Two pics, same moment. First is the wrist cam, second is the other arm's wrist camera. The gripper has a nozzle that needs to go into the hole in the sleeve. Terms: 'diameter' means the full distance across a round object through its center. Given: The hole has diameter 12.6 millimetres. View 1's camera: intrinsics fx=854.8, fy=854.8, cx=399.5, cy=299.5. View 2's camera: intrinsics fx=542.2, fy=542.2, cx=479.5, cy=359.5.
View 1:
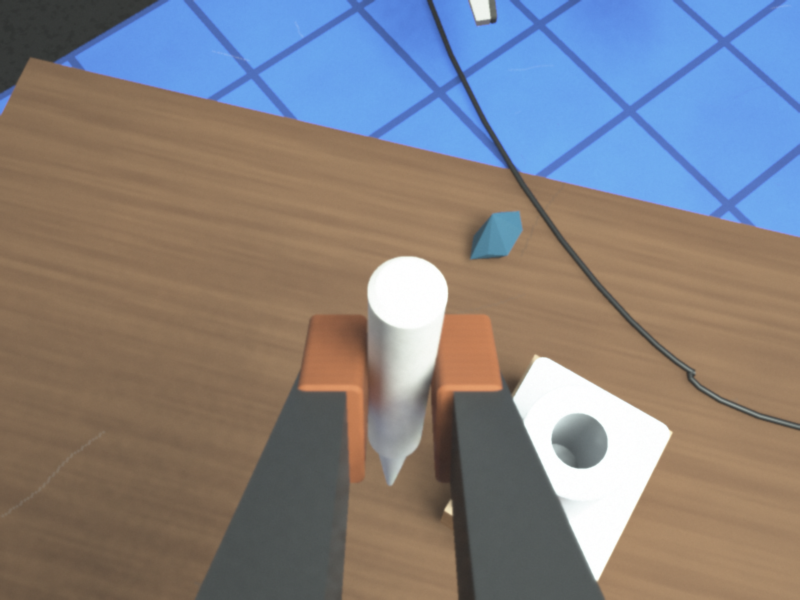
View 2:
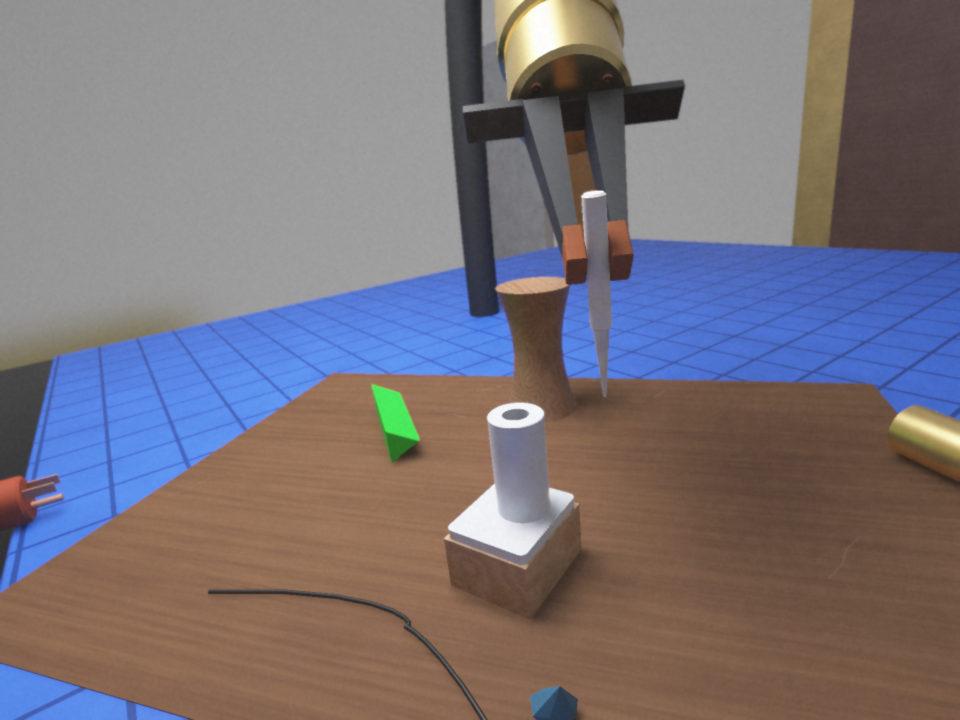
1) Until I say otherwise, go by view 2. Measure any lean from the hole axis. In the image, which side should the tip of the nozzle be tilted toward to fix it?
Left
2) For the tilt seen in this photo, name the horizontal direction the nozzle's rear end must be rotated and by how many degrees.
Right, 2°
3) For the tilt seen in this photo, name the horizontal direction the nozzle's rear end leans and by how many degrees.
Left, 2°
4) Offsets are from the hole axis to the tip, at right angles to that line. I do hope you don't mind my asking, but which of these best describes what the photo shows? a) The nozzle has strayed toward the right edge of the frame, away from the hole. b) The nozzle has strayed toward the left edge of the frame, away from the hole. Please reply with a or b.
a
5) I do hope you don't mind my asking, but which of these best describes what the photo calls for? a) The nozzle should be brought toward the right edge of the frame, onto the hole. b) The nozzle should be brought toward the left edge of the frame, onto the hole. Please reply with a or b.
b
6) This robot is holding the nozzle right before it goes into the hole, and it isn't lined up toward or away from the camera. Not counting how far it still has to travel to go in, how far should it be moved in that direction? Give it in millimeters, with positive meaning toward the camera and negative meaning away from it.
+11.5 mm
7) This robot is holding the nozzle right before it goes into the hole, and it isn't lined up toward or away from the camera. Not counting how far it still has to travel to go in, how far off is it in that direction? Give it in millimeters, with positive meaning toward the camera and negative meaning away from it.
-11.5 mm
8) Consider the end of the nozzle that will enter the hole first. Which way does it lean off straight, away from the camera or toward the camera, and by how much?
Away from the camera, 5°
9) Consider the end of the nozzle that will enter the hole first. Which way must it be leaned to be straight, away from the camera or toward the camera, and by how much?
Toward the camera, 5°
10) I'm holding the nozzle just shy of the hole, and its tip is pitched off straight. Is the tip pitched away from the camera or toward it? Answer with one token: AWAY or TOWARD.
AWAY
